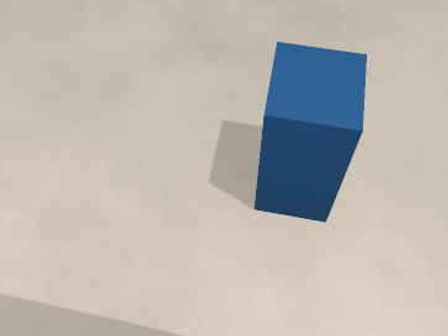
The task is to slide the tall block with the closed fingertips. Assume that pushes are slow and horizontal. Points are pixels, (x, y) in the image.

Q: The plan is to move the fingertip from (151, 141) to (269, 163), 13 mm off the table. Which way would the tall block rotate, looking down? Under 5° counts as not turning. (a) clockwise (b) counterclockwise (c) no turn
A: c
